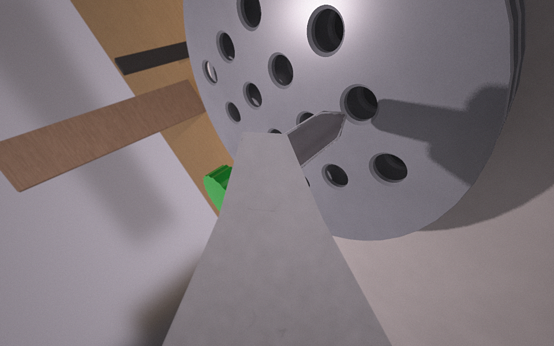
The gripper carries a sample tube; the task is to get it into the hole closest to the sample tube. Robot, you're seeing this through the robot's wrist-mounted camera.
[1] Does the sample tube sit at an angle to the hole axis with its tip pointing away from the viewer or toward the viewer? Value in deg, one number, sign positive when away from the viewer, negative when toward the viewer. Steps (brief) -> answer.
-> If it were straight, the sample tube would be seen about 38° from end-on
It's seen about 38° from end-on
Its tail end leans 38 - 38 = 0°
=> 0
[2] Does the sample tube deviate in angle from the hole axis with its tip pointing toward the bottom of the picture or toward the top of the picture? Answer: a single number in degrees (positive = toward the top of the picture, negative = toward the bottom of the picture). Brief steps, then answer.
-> Tip at (343, 115)
50 mm back along its center line: (288, 154)
If it were straight, that would be at (288, 154)
The difference has a component of 0.0 px toward the top of the picture
At about 2.05 px/mm, that's 0.0 / 2.05 = 0.0 mm
Its tail end leans asin(0.0 / 50) = 0° that way
=> 0
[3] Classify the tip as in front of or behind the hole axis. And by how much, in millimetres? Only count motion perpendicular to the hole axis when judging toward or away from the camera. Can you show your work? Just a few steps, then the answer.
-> Tip at (343, 115), hole at (358, 105)
Gap along the axis ≈ 10.8 mm
Pushed straight in, it lands at (352, 109)
Its miss has a component of 6.8 px away from the viewer
Scale that way ≈ 1.45 px/mm
Offset = 6.8 / 1.45 = 4.7 mm
=> 4.7 mm behind
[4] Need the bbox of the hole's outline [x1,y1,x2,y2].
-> [342, 87, 376, 122]
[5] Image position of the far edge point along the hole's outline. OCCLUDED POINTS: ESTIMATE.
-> (345, 114)
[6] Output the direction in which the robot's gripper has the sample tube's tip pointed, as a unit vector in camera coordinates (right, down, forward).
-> [0.69, -0.51, 0.52]
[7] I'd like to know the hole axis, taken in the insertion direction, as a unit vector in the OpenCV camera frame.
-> [0.69, -0.51, 0.52]
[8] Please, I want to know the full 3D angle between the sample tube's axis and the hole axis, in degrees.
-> 0
